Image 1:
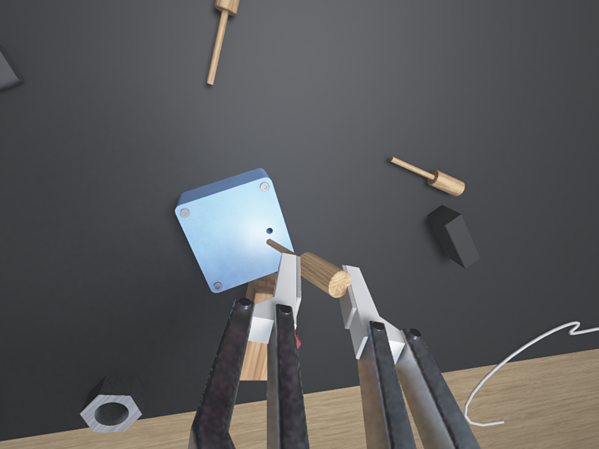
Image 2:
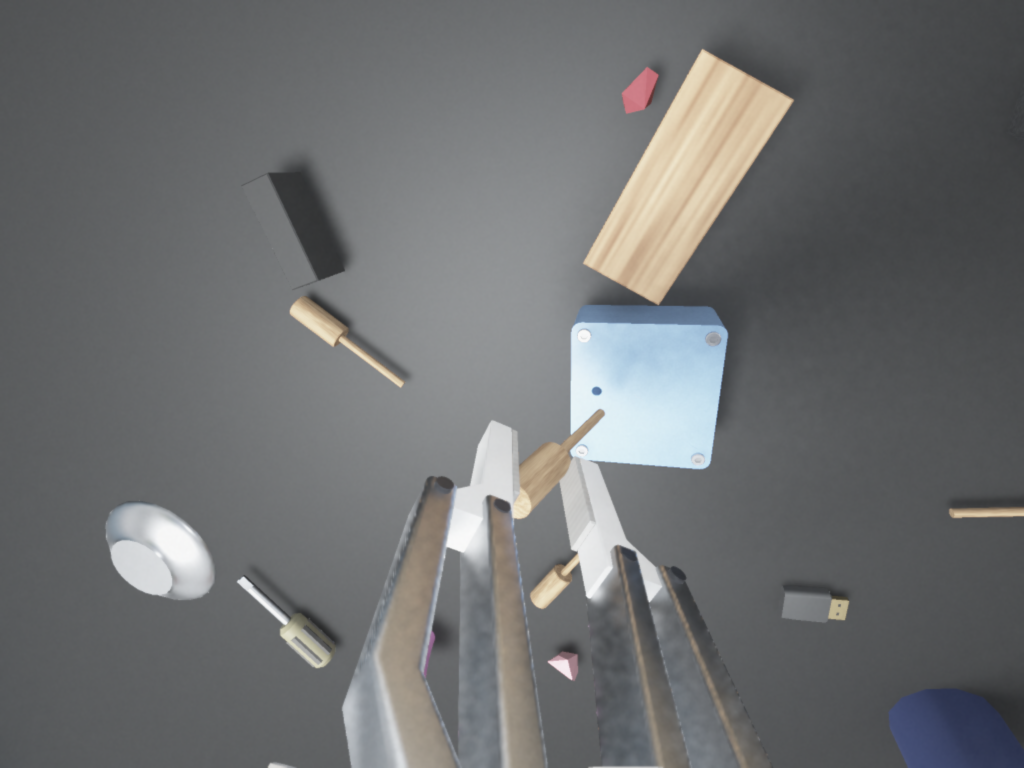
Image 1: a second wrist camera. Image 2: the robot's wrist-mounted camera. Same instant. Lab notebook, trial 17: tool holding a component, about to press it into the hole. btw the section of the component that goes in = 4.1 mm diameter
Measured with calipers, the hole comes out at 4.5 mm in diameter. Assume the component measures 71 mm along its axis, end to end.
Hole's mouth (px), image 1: (269, 230)
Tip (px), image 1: (269, 241)
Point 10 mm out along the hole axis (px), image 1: (271, 236)
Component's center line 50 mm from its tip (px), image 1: (314, 269)
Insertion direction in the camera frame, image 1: [-0.23, -0.35, 0.91]
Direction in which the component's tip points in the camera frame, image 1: [-0.53, -0.23, 0.81]
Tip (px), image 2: (600, 413)
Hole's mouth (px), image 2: (596, 391)
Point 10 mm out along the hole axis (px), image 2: (595, 400)
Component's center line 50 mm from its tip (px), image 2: (543, 469)
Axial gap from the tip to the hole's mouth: 19.2 mm
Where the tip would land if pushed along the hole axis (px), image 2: (603, 394)
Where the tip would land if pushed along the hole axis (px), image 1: (264, 230)
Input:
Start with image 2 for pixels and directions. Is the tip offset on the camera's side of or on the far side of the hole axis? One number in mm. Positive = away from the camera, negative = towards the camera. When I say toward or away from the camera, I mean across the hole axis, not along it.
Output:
1.2
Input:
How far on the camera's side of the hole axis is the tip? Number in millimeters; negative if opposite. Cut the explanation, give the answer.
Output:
-1.2
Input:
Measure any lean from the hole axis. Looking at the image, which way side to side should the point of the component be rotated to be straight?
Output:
Left
